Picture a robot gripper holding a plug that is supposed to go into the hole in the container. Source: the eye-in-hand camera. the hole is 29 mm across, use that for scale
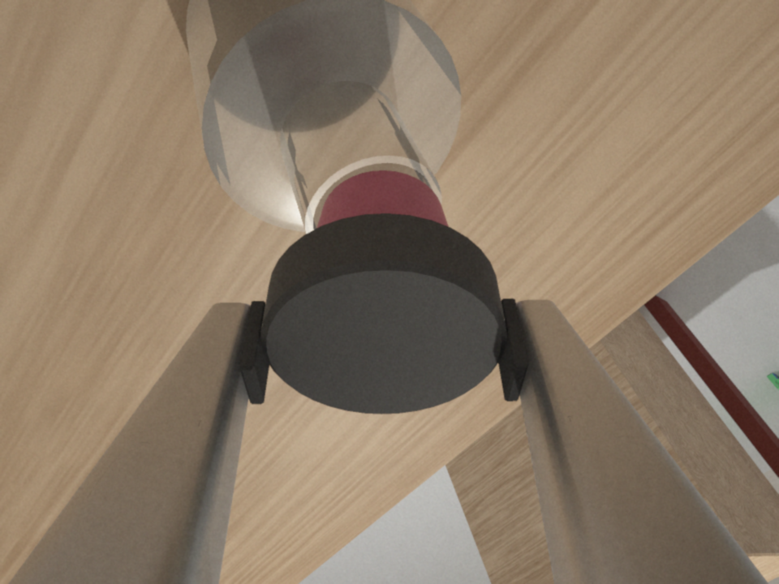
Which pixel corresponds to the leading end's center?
[382, 220]

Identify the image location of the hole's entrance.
[375, 216]

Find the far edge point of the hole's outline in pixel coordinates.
[392, 255]

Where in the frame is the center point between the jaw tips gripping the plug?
[383, 318]

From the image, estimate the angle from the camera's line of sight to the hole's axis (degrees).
43°

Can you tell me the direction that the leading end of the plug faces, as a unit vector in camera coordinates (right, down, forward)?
[-0.02, -0.73, 0.68]

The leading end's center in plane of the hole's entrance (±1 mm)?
no

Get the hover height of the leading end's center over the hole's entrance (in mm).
14.7 mm

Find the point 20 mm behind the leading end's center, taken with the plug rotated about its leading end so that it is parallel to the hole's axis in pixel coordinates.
[413, 291]

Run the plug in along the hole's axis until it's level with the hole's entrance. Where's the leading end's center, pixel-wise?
[363, 177]

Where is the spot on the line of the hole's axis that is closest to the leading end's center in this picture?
[393, 259]

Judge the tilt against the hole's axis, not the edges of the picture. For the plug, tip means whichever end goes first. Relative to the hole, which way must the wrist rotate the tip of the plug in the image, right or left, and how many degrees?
Left, 15 degrees

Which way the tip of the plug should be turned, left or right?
It should be turned to the left.

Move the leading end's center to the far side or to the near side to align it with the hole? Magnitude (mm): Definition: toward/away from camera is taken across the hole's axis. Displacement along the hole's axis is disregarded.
far side, 11.6 mm

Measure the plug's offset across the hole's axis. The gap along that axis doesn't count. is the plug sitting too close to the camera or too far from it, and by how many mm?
too close to the camera, 11.6 mm

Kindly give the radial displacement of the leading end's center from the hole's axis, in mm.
11.7 mm
